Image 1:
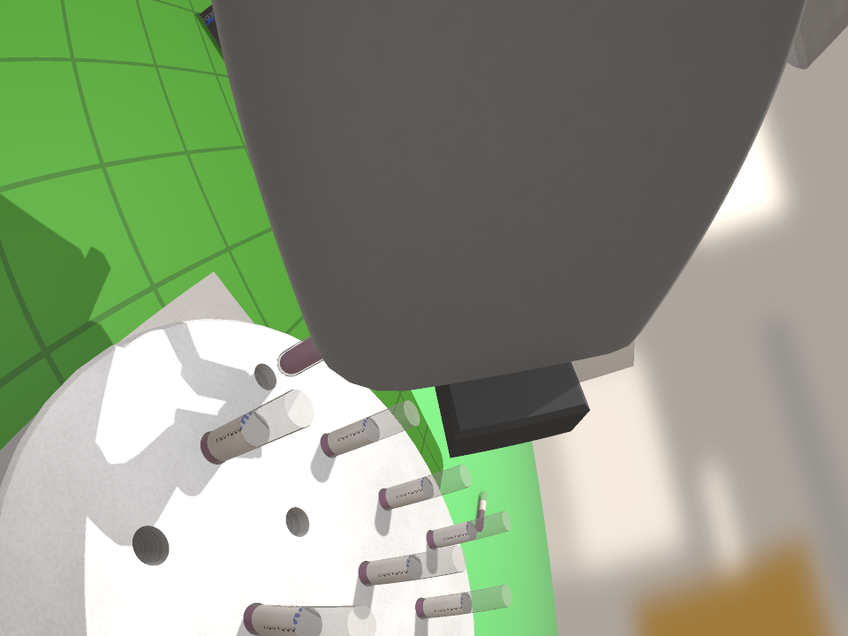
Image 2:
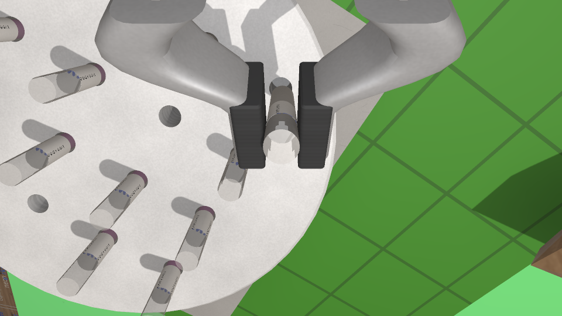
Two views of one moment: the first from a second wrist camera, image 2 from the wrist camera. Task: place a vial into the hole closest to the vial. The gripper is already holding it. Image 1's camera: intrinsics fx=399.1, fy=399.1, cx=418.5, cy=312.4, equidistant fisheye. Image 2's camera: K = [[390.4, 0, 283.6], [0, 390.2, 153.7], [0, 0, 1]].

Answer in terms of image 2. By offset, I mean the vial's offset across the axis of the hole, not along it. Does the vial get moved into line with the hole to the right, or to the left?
left
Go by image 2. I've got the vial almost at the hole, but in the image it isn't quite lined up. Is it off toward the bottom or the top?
bottom
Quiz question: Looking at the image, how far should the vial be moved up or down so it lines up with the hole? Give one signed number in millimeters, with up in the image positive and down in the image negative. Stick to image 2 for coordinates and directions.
+1 mm
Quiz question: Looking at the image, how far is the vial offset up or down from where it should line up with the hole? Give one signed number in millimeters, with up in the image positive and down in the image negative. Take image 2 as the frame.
-1 mm
